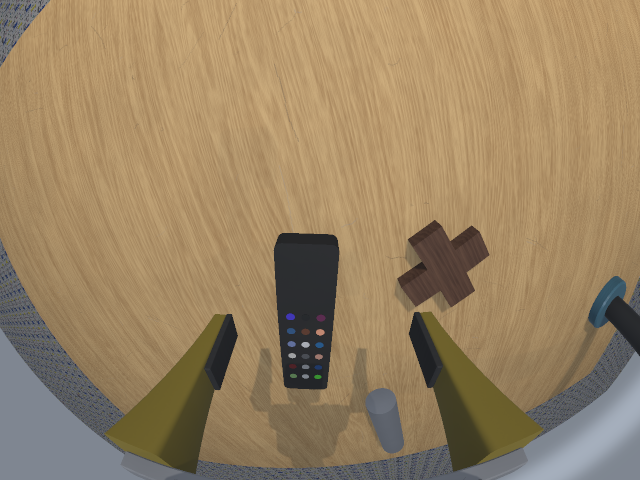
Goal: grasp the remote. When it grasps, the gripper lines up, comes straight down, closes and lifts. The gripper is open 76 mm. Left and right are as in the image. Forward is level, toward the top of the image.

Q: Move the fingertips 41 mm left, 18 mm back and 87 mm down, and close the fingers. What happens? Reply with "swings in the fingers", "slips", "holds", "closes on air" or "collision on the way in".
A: collision on the way in

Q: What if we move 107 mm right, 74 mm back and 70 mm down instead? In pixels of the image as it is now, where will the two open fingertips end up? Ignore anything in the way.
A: [406, 330] and [481, 321]

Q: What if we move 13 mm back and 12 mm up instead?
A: [234, 363] and [411, 362]

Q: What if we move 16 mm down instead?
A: [244, 302] and [401, 300]

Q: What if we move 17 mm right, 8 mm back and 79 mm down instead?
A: [291, 256] and [399, 254]
